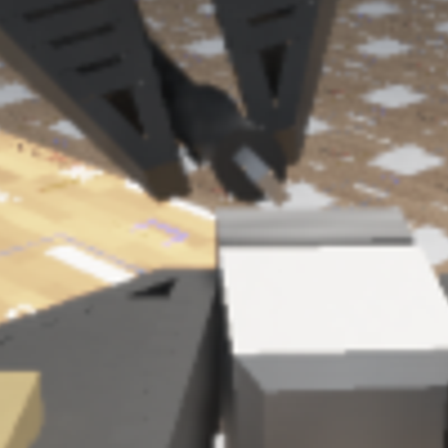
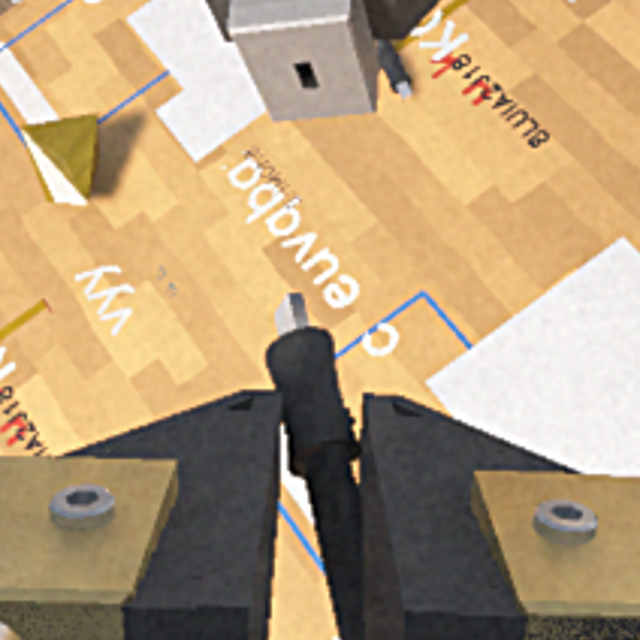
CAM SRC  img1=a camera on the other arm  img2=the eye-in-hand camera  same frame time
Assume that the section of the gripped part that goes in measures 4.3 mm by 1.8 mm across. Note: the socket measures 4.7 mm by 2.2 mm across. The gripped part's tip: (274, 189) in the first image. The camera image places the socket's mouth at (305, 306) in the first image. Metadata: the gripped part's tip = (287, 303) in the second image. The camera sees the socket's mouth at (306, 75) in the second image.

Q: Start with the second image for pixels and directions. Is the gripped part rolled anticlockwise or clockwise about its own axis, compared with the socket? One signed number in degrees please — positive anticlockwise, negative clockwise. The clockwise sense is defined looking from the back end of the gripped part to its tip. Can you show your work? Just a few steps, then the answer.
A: Across its tip, its midline runs from (280, 303) to (295, 304)
Matched to the socket, that would run from (280, 306) to (295, 301)
So it's rolled about 39° clockwise
Final answer: -39

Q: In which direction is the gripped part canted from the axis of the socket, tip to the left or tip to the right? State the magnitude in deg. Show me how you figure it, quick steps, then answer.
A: Tip at (287, 303)
30 mm back along its center line: (345, 549)
If it were straight, that would be at (266, 567)
The difference has a component of 75.3 px to the right
At about 9.76 px/mm, that's 75.3 / 9.76 = 7.7 mm
Its back end leans asin(7.7 / 30) = 15° that way, so its tip points to the left
Final answer: 15° left

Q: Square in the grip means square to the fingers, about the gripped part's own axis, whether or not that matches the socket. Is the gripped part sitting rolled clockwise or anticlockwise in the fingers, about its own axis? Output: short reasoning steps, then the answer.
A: Across its tip, its midline runs from (280, 303) to (295, 304)
Square in the fingers, that would run from (279, 305) to (295, 302)
So it's rolled about 22° clockwise
Final answer: Clockwise

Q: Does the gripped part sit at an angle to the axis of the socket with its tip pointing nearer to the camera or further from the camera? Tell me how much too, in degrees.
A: 12° further
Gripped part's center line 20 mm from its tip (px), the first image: (206, 119)
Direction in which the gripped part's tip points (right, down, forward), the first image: [0.43, 0.52, -0.74]
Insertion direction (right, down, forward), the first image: [0.14, 0.46, -0.88]
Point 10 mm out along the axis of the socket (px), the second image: (300, 148)
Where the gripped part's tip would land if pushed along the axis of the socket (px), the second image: (306, 76)
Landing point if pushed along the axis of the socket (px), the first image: (305, 306)

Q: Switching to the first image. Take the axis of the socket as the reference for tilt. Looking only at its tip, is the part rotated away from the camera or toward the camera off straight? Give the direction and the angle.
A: Away from the camera, 11°
